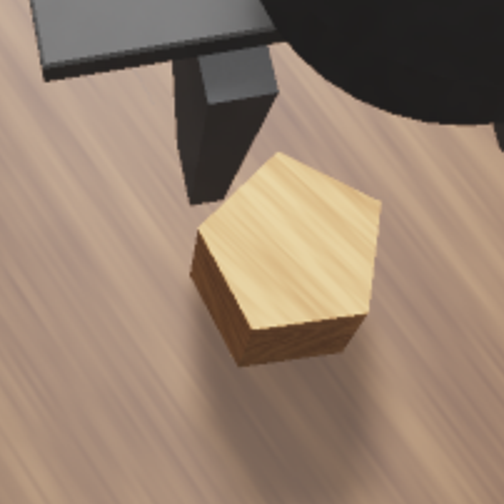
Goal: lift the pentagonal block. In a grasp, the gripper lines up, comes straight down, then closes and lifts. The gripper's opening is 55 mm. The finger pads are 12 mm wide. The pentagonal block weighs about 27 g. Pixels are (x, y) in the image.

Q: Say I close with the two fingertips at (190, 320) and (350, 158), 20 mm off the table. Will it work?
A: Yes.
